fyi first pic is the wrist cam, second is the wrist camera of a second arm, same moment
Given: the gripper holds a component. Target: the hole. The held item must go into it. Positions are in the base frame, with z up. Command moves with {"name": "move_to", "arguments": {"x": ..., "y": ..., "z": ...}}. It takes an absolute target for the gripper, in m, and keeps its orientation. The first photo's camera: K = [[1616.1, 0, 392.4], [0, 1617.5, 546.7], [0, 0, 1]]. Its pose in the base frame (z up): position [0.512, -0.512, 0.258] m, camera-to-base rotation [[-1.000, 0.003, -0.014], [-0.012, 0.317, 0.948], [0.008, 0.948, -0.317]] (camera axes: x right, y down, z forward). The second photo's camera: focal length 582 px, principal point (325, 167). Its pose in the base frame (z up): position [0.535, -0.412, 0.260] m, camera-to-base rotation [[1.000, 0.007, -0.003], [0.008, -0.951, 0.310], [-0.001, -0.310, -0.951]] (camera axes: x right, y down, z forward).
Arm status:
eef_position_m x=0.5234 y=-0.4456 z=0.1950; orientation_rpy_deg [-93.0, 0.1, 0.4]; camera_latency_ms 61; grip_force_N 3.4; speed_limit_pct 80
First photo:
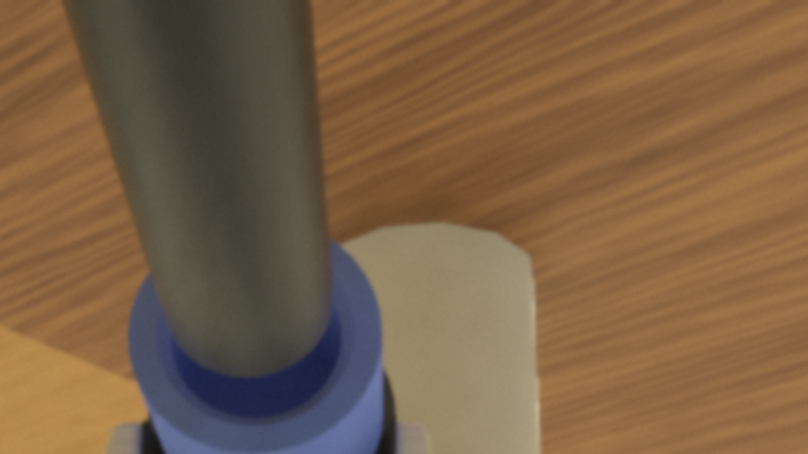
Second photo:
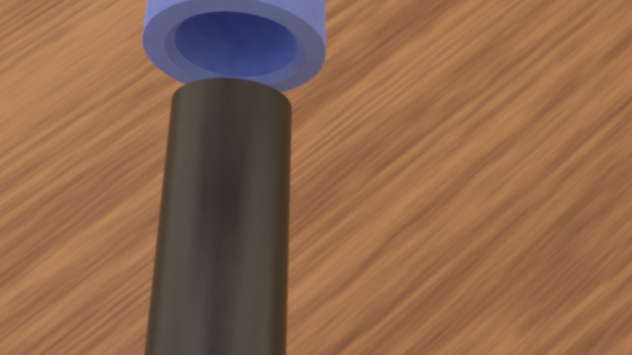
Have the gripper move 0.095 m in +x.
{"name": "move_to", "arguments": {"x": 0.6184, "y": -0.4456, "z": 0.1950}}
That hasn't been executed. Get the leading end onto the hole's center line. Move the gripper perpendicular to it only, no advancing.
{"name": "move_to", "arguments": {"x": 0.5234, "y": -0.4456, "z": 0.1950}}
